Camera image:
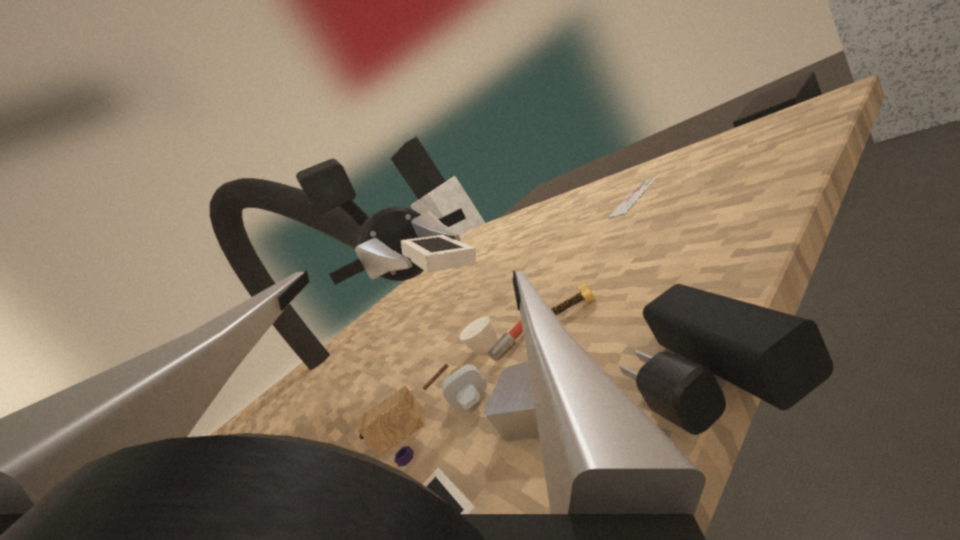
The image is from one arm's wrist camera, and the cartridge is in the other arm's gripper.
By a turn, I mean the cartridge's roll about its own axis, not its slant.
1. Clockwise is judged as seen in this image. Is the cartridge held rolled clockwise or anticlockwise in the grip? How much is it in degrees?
Clockwise, 19°

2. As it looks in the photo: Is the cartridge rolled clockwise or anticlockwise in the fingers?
Clockwise
